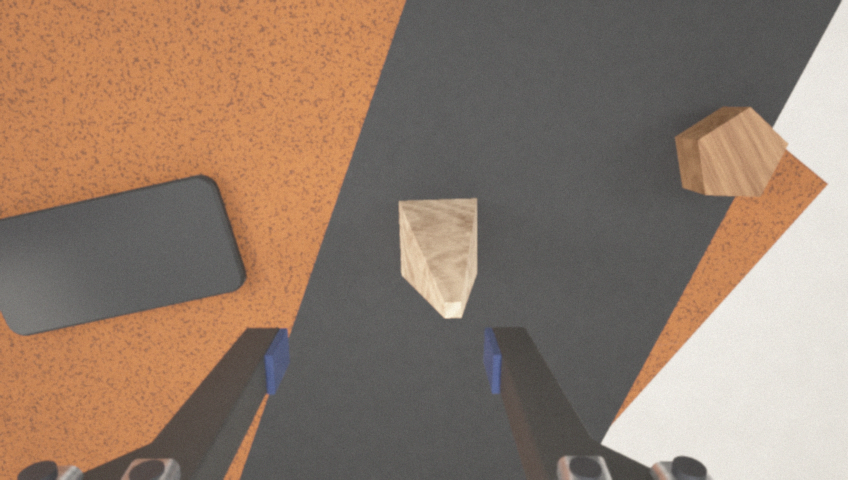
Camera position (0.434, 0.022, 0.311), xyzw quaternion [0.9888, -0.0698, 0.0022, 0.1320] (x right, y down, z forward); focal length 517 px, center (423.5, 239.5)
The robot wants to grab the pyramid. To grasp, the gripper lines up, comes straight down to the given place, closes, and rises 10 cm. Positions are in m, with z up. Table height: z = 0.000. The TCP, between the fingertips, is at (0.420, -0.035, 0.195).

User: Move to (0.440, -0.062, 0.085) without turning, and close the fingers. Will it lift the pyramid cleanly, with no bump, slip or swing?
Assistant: Yes

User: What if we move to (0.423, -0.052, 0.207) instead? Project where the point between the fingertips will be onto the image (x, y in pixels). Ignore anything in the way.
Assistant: (411, 434)

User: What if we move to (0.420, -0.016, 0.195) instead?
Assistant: (376, 271)

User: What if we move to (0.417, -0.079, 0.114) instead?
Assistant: (405, 352)

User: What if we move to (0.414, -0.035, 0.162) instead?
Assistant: (372, 298)

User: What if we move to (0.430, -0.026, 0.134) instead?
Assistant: (419, 239)

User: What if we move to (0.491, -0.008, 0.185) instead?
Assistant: (655, 190)

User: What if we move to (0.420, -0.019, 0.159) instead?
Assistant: (384, 243)

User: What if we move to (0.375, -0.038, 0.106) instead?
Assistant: (291, 268)
